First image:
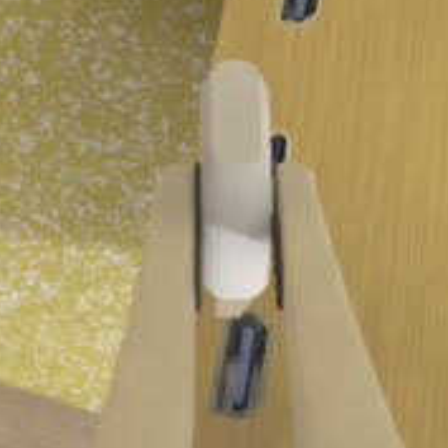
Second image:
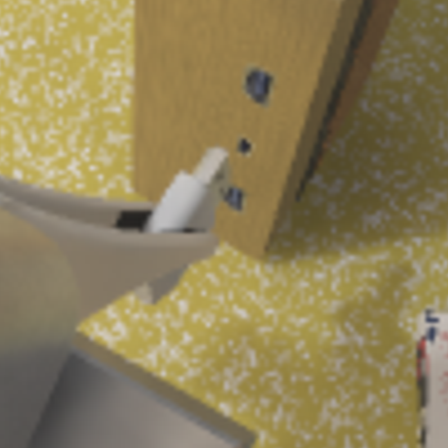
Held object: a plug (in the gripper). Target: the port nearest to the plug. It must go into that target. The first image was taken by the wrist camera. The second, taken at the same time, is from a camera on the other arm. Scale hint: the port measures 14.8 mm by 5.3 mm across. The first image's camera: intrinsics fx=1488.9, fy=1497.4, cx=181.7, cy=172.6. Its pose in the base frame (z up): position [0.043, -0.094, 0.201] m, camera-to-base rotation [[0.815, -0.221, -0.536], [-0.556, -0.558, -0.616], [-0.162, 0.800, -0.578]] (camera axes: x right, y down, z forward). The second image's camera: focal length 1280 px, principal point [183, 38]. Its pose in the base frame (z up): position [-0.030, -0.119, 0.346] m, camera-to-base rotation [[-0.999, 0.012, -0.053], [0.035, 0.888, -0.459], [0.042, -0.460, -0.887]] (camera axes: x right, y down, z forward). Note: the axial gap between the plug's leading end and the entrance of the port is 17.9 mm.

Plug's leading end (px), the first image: [233, 266]
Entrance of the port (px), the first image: [243, 361]
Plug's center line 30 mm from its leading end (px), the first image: [235, 118]
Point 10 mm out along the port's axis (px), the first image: [242, 322]
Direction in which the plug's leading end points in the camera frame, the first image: [0.02, 0.57, 0.82]
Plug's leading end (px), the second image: [221, 162]
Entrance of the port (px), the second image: [257, 85]
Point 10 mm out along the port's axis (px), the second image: [234, 123]
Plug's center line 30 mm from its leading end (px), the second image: [142, 284]
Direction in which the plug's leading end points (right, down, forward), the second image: [0.52, -0.74, 0.43]
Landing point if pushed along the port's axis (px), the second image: [262, 94]
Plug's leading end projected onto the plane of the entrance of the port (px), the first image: [236, 340]
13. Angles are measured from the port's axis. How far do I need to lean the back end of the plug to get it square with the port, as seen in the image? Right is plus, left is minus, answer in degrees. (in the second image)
2°
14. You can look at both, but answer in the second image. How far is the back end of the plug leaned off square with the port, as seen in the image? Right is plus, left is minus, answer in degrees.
-2°
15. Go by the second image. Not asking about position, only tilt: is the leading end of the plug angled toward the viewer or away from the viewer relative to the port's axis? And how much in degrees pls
Away, 1°
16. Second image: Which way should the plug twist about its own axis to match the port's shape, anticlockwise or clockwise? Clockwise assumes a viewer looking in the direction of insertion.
Clockwise
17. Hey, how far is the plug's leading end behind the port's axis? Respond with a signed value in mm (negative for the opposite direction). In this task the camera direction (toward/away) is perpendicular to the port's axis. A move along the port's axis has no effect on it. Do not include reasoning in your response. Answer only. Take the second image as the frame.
2.7
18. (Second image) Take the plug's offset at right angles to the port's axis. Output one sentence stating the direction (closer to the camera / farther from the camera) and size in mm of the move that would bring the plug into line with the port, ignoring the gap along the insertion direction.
Move it 2.7 mm closer to the camera.
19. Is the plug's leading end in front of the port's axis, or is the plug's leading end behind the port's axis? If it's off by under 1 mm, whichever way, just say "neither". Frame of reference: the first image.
Behind
